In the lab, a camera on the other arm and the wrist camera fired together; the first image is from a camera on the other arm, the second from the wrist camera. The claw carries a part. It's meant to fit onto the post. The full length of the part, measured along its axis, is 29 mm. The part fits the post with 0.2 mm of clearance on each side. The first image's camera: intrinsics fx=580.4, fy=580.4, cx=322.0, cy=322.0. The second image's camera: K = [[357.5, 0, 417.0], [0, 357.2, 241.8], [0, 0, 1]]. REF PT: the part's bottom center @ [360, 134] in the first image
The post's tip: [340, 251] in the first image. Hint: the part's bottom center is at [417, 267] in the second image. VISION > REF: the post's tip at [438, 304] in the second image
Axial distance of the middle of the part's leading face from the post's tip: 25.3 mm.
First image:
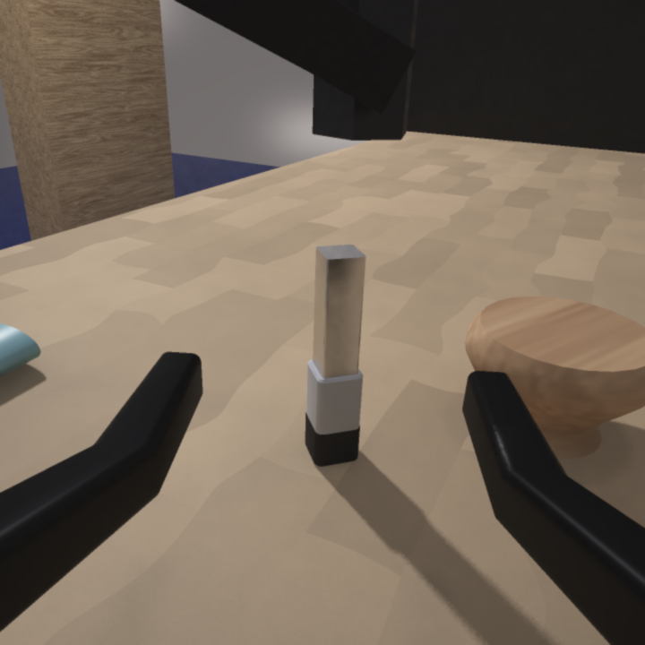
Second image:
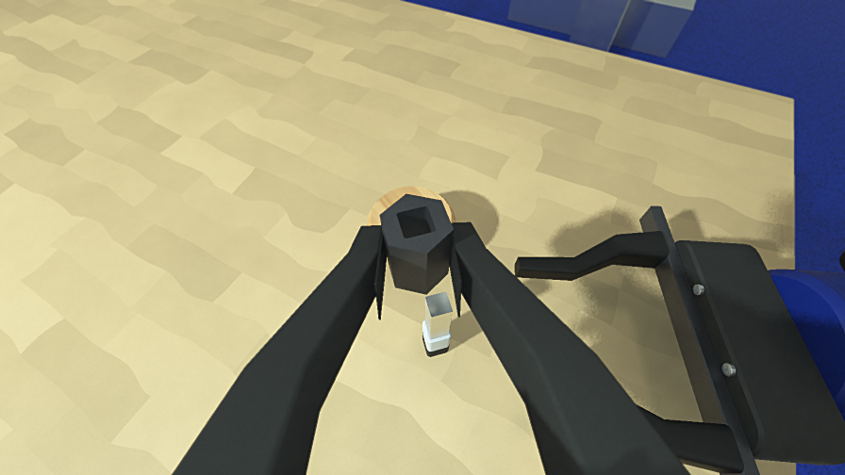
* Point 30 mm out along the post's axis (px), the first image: [347, 115]
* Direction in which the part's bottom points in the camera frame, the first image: [-0.03, 0.90, 0.43]
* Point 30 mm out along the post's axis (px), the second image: [441, 270]
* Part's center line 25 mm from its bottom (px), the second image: [416, 228]
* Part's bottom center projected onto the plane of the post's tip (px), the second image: [418, 295]
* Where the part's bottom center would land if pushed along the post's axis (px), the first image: [354, 240]
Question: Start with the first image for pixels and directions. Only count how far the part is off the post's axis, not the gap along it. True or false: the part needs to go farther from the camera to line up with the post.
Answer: False
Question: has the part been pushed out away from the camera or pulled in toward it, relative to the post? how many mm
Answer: pushed out away from the camera, 9 mm
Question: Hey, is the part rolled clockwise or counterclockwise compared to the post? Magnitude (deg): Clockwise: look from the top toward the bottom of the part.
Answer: Counterclockwise, 1°
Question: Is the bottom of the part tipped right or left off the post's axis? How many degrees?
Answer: 0°
